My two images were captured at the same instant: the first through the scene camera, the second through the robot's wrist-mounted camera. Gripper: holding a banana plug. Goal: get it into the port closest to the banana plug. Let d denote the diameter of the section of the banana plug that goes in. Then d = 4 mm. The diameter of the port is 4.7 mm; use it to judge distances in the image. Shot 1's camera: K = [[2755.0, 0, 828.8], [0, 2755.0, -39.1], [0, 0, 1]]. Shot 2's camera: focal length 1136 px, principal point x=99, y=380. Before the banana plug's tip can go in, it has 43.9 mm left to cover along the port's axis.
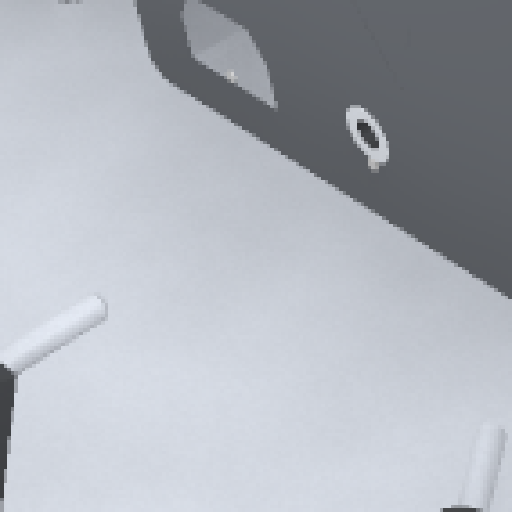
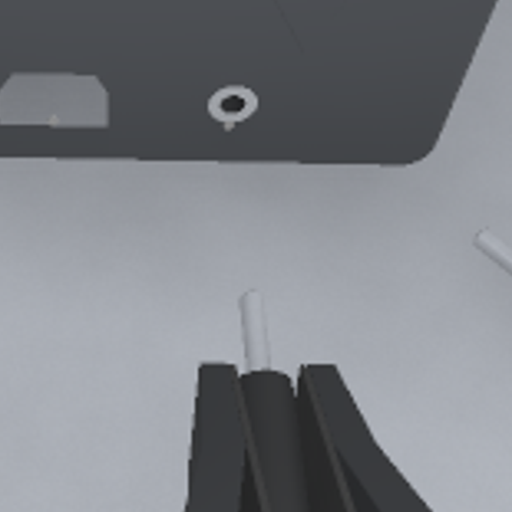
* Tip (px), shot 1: x=102, y=303
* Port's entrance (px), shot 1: x=367, y=134
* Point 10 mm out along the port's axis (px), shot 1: x=310, y=170
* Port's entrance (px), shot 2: x=232, y=104
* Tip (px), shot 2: x=250, y=295
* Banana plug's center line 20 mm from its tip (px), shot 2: x=262, y=397
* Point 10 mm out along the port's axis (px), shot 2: x=237, y=143
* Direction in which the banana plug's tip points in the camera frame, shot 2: [-0.02, -0.85, 0.53]
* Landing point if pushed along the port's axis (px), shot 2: x=230, y=107
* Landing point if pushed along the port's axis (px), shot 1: x=367, y=138
